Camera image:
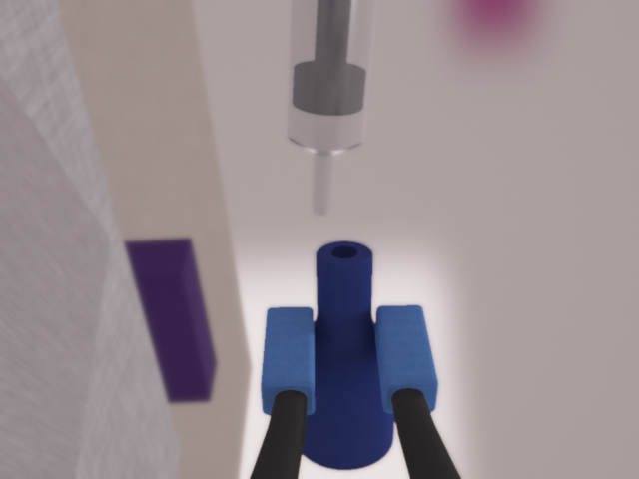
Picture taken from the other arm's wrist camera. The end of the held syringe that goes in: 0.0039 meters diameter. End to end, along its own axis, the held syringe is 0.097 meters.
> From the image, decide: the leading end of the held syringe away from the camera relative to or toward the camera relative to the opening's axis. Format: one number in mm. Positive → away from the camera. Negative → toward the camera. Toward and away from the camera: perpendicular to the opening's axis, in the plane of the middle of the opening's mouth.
6.2
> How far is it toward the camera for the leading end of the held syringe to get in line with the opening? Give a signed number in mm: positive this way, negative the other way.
6.2
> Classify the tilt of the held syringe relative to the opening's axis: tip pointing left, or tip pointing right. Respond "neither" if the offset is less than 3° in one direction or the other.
Left
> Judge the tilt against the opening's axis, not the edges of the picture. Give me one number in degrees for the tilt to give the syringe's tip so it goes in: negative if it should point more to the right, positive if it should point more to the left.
-4°
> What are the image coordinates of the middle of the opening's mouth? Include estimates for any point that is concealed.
(344, 252)
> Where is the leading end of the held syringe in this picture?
(320, 211)
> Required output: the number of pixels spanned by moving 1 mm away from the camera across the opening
2.5
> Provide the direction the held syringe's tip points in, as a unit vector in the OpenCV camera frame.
[-0.06, 0.87, 0.48]
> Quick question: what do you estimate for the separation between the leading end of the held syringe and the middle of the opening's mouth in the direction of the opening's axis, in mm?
5.4 mm
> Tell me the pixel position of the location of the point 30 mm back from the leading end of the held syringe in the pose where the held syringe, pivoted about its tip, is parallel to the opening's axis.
(318, 47)
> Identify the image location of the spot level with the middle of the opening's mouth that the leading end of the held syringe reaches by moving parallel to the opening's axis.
(320, 237)
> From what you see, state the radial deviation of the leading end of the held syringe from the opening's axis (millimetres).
7.6 mm
